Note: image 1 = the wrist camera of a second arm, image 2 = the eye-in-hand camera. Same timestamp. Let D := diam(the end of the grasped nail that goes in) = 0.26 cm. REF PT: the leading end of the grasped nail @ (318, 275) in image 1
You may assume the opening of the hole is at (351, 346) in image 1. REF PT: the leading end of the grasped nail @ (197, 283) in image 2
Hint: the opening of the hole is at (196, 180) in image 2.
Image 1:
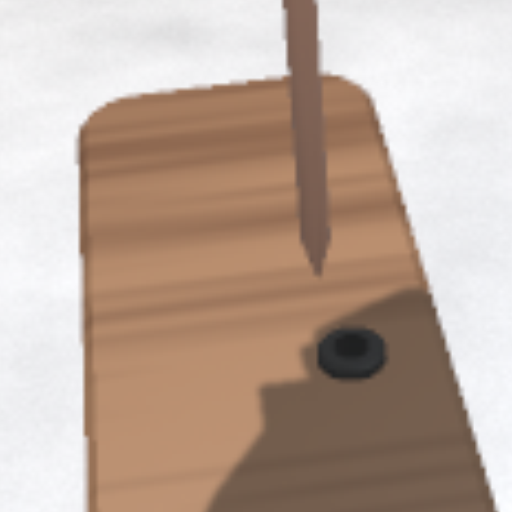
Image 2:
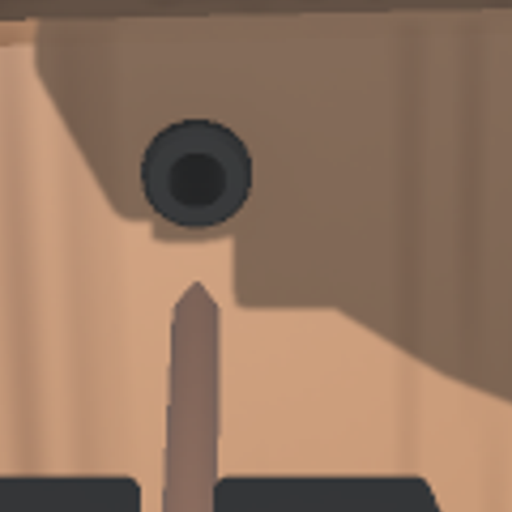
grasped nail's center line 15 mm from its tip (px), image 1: (308, 128)
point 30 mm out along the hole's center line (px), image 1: (334, 57)
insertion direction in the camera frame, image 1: [0.06, 0.74, 0.67]
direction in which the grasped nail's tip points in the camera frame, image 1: [0.06, 0.75, 0.66]
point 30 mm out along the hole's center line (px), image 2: (201, 428)
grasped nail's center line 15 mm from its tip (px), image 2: (193, 410)
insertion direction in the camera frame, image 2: [0.00, -0.36, 0.93]
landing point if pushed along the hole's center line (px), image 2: (196, 220)
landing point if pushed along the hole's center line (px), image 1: (323, 349)
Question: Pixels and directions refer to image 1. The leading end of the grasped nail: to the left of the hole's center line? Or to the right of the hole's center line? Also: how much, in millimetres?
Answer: 2.6 mm left
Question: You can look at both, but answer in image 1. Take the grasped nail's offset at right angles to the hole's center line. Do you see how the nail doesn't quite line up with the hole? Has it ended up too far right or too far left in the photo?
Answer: It's ended up too far left.
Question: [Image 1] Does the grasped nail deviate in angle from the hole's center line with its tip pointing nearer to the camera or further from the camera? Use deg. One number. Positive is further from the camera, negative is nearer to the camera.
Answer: -1
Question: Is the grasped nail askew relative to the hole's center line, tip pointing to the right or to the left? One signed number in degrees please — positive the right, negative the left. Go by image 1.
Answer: 0
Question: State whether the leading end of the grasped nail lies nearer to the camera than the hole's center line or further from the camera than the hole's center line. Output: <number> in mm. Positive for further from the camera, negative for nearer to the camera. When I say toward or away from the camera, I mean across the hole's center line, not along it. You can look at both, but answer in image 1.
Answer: -0.2
